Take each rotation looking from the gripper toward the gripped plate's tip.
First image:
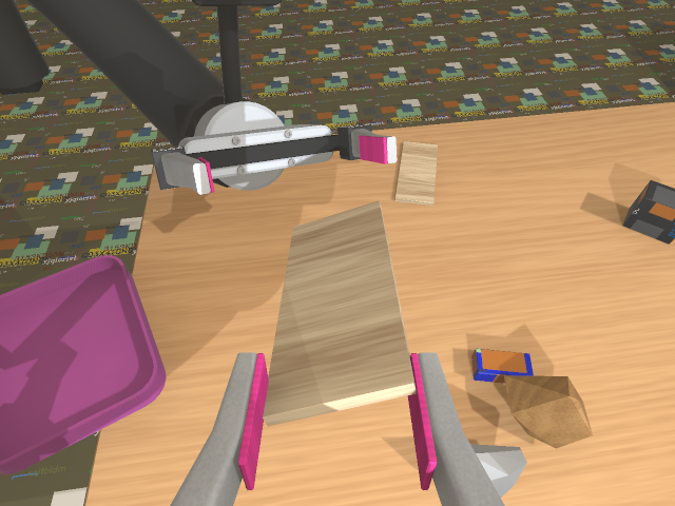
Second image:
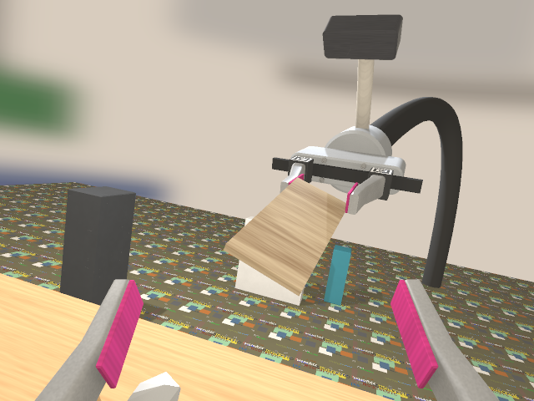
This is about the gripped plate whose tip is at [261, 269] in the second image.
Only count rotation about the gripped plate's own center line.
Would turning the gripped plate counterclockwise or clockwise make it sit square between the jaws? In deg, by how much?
Clockwise, 19.2°
